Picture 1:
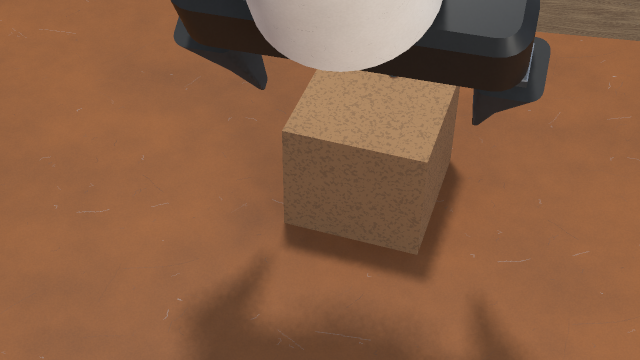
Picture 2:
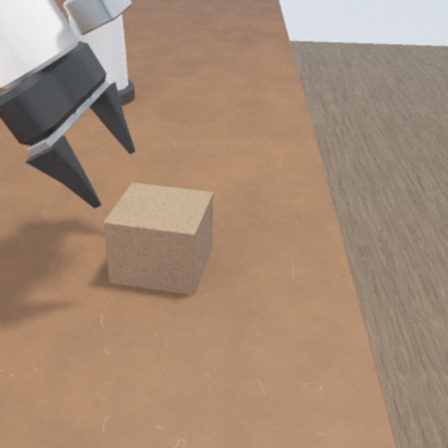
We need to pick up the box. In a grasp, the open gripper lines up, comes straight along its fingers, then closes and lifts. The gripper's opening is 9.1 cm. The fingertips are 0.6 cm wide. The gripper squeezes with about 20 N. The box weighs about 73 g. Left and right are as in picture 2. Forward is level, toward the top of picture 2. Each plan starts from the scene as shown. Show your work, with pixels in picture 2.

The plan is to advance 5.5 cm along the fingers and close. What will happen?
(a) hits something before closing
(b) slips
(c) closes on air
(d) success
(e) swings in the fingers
Open fingertips: (139, 262) and (165, 203)
Their height above the table: 3.6 cm
Way in: clear.
The fingers overlap it by 2.8 cm from their tips.
Width at the pads: 6.7 cm
Once gripped, the pads press on it head-on.
Weight: about 73 g
Center of mass: (162, 236)
The pads can hold that.
Answer: d

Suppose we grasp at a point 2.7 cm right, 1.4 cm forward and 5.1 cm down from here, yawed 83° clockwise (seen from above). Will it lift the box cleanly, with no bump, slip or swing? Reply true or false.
Open fingertips: (103, 222) and (208, 224)
Their height above the table: 3.3 cm
Way in: a finger hits the box at (209, 192).
Answer: false

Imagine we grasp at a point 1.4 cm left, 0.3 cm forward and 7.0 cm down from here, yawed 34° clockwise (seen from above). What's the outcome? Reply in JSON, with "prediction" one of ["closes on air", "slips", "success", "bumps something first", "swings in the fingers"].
Open fingertips: (63, 270) and (147, 226)
Their height above the table: 1.4 cm
Way in: a finger hits the box at (149, 225).
Answer: {"prediction": "bumps something first"}

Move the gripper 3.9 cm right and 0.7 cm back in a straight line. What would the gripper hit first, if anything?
Path of the gripper's tip: (117, 177) to (165, 182)
Height above the table: 8.4 cm to 8.4 cm
Nothing is in the way.
Answer: Nothing

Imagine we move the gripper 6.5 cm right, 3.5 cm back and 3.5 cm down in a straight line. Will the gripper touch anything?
Path of the gripper's tip: (117, 177) to (196, 240)
Height above the table: 8.4 cm to 4.9 cm
After 5.6 cm, a finger hits the box at (180, 193).
Answer: Yes.

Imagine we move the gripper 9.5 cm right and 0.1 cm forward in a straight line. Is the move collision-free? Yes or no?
Path of the gripper's tip: (117, 177) to (236, 179)
Height above the table: 8.4 cm to 8.4 cm
Nothing is in the way.
Answer: Yes
